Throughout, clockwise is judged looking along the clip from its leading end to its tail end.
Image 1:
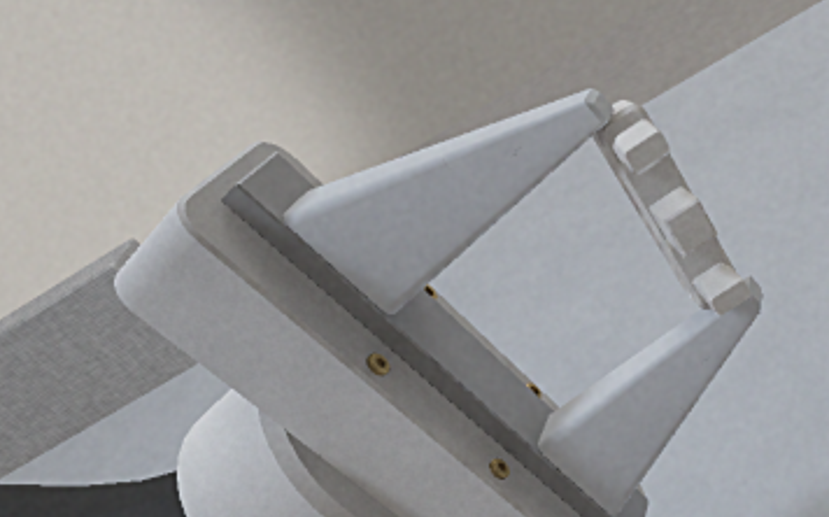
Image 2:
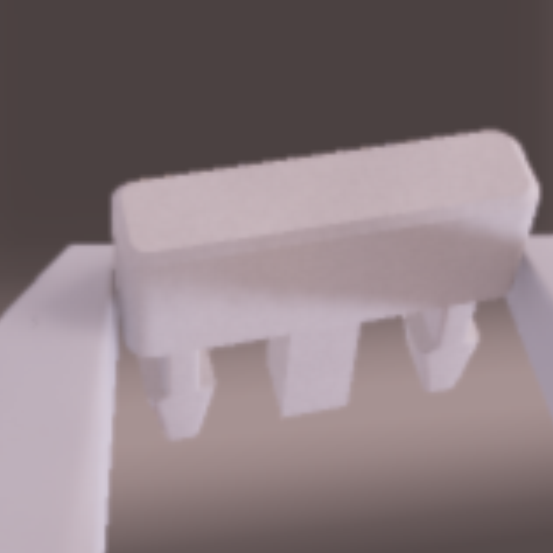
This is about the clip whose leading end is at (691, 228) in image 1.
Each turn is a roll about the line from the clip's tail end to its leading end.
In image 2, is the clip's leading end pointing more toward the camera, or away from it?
away
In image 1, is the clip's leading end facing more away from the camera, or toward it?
toward
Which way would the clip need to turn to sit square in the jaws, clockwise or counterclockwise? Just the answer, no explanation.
counterclockwise
